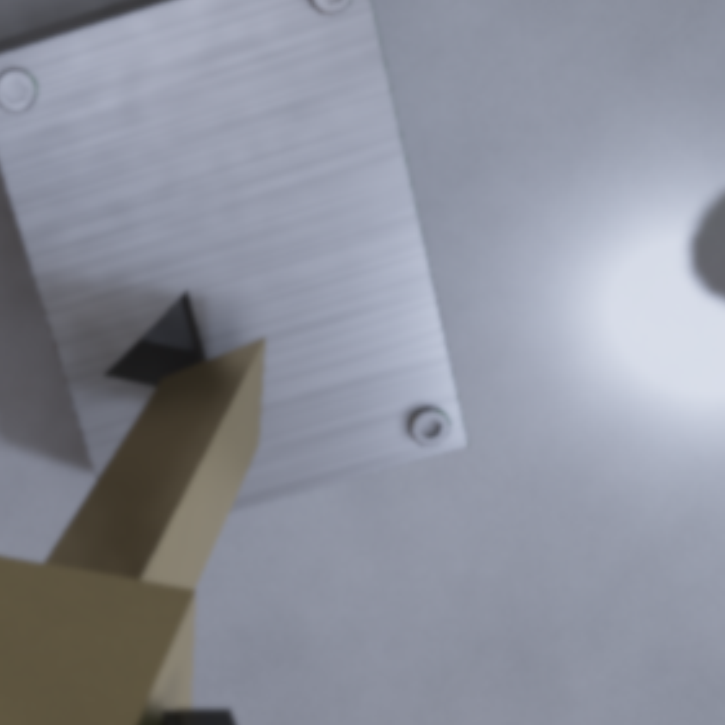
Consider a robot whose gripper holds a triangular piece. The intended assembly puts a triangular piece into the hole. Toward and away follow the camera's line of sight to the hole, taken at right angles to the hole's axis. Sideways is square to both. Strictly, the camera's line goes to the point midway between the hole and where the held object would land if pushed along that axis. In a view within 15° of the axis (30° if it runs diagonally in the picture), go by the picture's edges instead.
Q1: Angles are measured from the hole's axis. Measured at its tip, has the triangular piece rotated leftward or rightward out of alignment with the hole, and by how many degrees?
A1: Rightward, 21.3°

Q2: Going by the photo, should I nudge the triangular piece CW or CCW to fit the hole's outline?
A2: Nudge it 17.1° CCW.

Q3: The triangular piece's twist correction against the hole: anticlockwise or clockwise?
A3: The twist correction is anticlockwise.

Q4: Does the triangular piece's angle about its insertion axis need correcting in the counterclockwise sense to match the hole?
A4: Yes.

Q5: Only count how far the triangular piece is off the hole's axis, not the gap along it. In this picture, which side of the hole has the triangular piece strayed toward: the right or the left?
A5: It has strayed toward the right.

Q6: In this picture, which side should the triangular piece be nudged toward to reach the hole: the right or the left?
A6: It should be nudged toward the left.

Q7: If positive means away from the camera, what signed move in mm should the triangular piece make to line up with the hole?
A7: -5.4 mm
